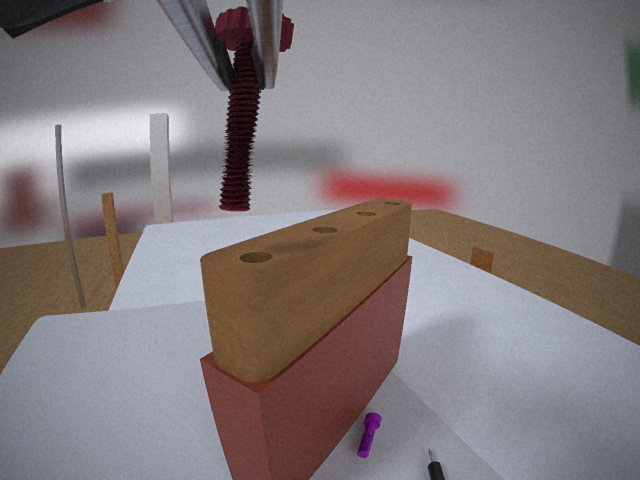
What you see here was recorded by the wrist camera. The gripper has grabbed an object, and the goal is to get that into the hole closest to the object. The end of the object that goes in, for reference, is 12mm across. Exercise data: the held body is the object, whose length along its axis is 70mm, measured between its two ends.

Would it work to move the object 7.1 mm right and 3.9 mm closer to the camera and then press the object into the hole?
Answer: No. Swing the object's back end 6° left, pivoting on its bottom. Then make that move, and slide it straight in.
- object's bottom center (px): (234, 209)
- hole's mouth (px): (256, 257)
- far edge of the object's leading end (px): (234, 206)
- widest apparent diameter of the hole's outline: 33 px
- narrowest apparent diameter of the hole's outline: 11 px
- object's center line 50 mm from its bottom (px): (247, 72)
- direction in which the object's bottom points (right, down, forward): [-0.10, 0.97, 0.23]
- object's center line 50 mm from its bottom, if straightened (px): (234, 70)
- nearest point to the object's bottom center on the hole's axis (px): (254, 210)
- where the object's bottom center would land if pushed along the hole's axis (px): (236, 254)
